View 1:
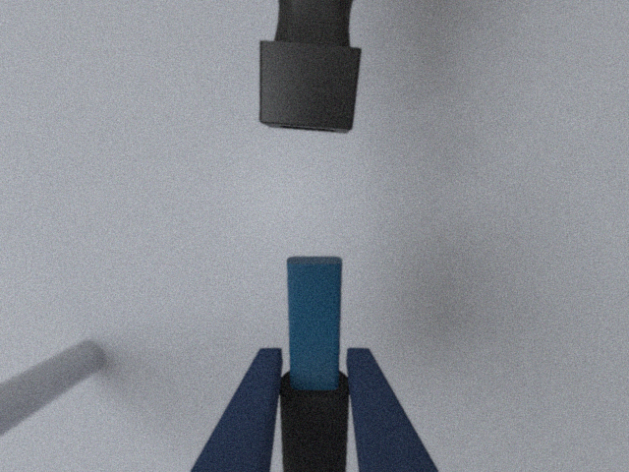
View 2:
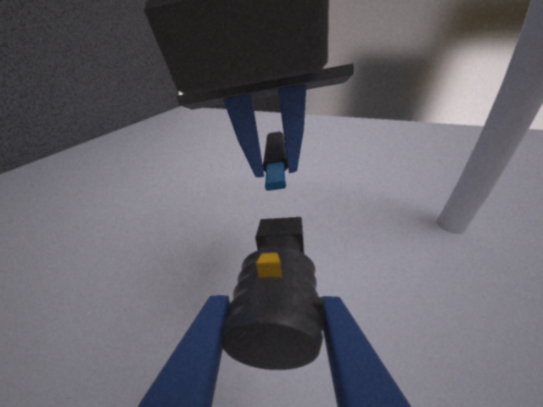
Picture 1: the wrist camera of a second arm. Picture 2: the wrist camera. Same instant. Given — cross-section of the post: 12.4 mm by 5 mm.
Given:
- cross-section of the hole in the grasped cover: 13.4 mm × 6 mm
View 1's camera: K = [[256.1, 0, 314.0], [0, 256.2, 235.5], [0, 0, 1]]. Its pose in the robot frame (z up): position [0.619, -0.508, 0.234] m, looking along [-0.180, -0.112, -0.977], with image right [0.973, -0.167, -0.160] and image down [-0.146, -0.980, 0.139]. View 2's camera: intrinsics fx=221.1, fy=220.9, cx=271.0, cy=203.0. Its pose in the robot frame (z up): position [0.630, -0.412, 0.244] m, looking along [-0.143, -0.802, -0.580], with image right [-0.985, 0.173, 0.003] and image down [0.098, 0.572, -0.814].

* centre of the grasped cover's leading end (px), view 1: (307, 128)
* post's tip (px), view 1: (314, 259)
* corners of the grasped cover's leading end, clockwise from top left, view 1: (258, 122), (353, 129), (347, 133), (270, 127)
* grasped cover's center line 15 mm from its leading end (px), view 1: (312, 53)
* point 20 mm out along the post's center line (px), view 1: (314, 167)
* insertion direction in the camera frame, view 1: [0.00, 0.97, 0.25]
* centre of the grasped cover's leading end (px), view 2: (281, 228)
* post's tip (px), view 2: (275, 186)
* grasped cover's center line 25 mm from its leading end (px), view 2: (278, 264)
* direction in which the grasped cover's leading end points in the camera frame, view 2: [0.10, -0.44, 0.89]
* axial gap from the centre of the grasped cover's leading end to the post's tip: 28.8 mm
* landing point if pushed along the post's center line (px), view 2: (280, 200)
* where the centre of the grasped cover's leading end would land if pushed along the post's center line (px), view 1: (308, 247)

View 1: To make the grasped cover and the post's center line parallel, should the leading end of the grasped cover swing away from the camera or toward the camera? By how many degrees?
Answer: toward, 4°

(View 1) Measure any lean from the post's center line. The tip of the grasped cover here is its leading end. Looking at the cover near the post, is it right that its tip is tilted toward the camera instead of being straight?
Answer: No

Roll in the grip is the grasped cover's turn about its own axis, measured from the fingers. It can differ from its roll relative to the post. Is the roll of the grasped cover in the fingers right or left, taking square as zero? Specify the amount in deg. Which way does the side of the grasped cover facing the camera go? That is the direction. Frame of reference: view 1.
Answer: right, 7°

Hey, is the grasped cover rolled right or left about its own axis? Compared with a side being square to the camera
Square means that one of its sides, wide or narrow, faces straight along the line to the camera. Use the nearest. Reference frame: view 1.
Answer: left

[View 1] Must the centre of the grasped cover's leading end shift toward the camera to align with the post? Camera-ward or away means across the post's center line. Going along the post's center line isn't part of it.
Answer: yes

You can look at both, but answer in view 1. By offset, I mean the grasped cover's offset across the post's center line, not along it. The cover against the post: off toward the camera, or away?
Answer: away

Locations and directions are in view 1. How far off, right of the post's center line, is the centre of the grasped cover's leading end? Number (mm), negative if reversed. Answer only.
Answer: -1.5

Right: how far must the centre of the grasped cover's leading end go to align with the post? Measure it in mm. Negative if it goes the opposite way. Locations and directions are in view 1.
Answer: 1.5

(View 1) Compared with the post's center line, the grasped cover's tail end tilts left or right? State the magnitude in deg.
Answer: right, 4°

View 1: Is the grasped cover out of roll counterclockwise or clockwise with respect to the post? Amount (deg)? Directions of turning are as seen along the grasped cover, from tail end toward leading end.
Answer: clockwise, 2°

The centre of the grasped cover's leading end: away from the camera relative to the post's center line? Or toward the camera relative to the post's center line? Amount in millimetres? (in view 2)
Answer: away, 9.5 mm

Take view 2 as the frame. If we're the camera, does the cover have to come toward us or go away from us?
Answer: toward us
